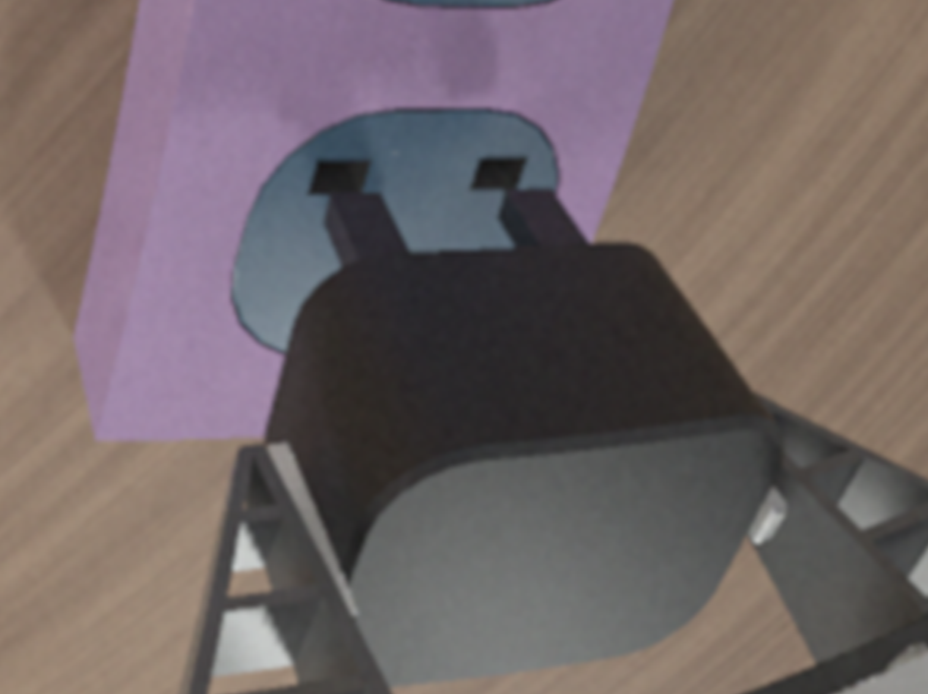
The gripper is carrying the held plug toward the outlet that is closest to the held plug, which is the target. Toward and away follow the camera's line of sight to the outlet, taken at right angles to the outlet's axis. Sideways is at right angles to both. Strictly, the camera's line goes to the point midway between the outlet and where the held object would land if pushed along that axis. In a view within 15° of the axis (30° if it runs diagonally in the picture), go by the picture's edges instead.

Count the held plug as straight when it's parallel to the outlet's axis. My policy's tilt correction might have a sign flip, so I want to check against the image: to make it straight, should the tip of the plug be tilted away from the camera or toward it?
The tip should be tilted toward the camera.

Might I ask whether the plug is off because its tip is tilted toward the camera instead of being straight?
No

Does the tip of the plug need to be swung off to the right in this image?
No.

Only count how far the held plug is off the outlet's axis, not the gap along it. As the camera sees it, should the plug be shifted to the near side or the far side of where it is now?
the far side

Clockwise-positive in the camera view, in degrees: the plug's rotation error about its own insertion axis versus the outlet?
-3°

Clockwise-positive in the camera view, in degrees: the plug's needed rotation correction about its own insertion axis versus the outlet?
3°
